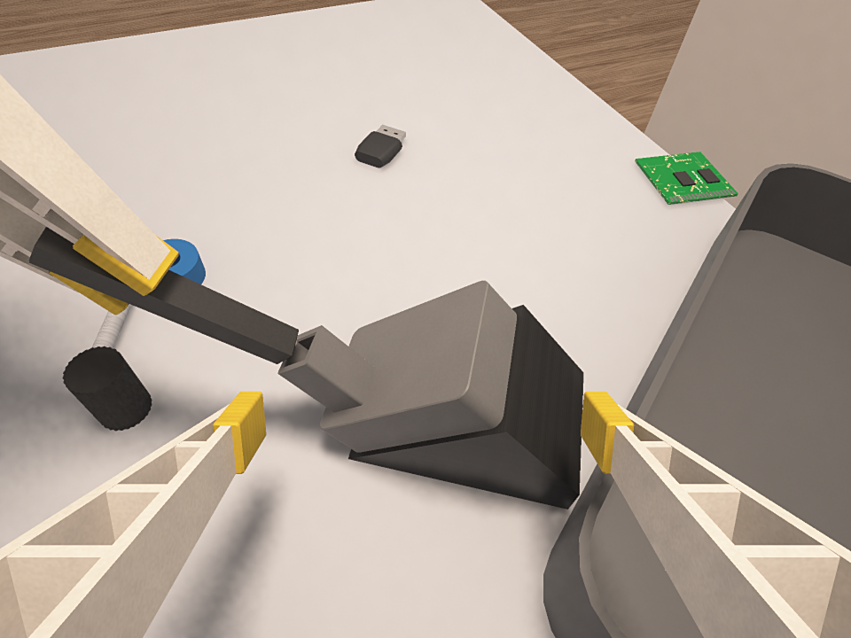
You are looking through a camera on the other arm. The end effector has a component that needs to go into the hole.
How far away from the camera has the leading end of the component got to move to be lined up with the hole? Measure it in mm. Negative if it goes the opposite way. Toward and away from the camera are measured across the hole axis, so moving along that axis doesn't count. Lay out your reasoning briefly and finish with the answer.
Leading end at [288, 347], hole at [299, 349]
Gap along the axis ≈ 2.2 mm
Pushed straight in, it lands at [294, 351]
Its miss has a component of 2.9 px away from the camera
Scale that way ≈ 1.36 px/mm
Offset = 2.9 / 1.36 = 2.1 mm
So: -2.1

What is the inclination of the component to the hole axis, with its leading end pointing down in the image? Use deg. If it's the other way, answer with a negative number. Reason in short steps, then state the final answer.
Leading end at [288, 347]
50 mm back along its center line: [105, 267]
If it were straight, that would be at [130, 231]
The difference has a component of 44.8 px down in the image
At about 4.3 px/mm, that's 44.8 / 4.3 = 10.4 mm
Its tail end leans asin(10.4 / 50) = 12° that way, so its leading end points up in the image
So: -12

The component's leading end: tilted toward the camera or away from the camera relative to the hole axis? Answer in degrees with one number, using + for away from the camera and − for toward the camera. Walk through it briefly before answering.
If it were straight, the component would be seen about 68° from end-on
It's seen about 70° from end-on
Its tail end leans 70 - 68 = 2° away from the camera, so its leading end points toward the camera
So: -2

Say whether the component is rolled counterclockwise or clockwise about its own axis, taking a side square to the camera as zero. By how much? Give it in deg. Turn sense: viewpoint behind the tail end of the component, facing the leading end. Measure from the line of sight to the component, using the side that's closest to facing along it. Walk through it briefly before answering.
Across its leading end, its midline runs from [285, 360] to [292, 334]
Square to the camera, that would run from [282, 361] to [295, 333]
So it's rolled about 28° counterclockwise
So: Counterclockwise, 28°

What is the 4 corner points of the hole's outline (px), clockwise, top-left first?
[296, 341], [314, 333], [304, 358], [285, 365]

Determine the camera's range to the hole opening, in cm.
15.7 cm

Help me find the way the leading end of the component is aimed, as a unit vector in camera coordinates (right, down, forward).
[0.75, 0.41, 0.52]
